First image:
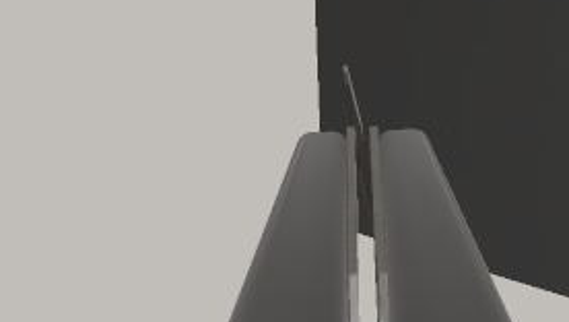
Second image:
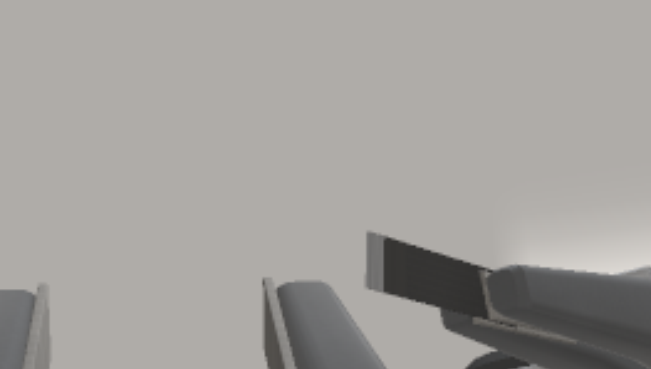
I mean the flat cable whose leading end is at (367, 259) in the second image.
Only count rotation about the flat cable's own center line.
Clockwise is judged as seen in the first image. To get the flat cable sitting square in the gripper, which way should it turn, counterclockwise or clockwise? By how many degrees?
12 degrees clockwise
